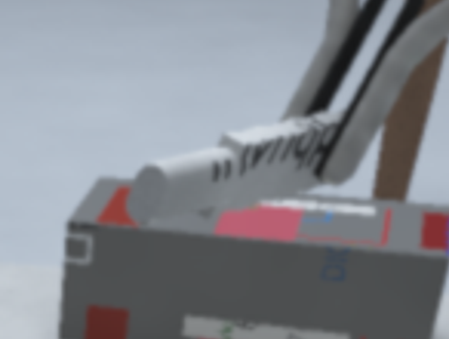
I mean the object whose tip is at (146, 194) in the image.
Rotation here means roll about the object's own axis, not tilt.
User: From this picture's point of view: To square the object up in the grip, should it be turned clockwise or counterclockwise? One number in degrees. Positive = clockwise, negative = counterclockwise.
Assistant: -10
